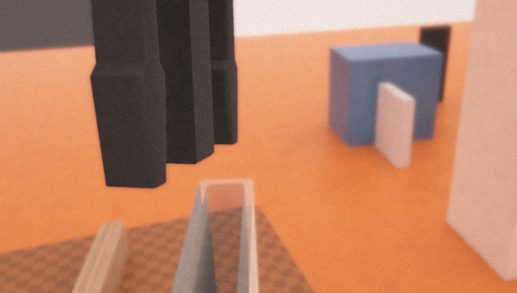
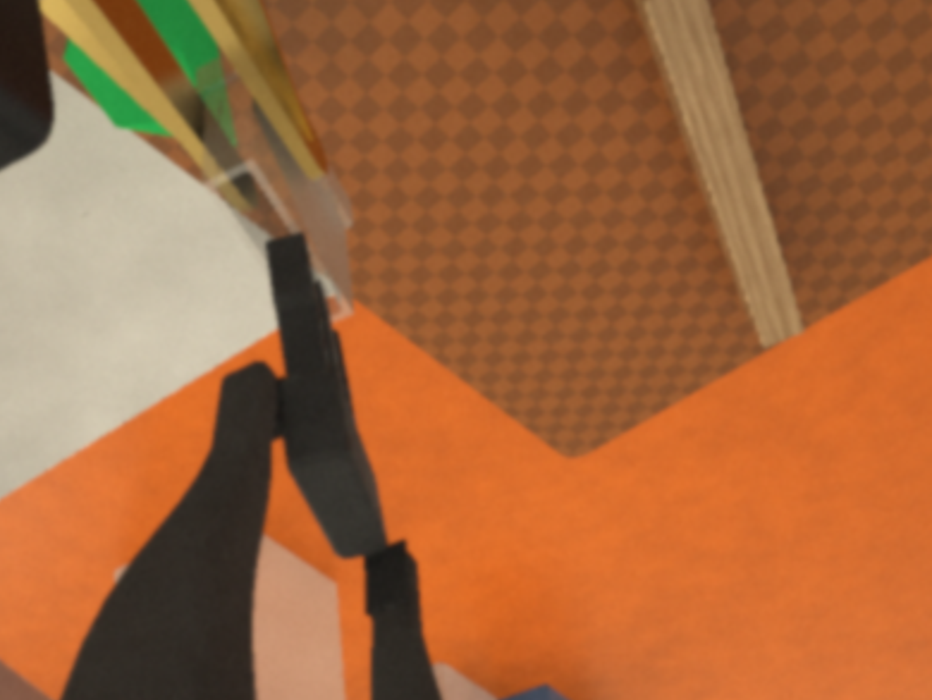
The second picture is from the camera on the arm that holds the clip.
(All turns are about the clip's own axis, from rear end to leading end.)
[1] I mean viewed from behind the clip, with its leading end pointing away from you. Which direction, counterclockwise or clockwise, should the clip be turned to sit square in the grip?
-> Counterclockwise

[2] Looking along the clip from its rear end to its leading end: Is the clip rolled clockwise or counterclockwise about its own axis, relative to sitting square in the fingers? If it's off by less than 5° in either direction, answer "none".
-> Clockwise

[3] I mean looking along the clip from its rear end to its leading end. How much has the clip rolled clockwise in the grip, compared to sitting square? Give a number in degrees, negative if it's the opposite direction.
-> +17

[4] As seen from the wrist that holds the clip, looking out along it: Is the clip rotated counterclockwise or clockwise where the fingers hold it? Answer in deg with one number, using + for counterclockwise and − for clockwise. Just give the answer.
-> -17
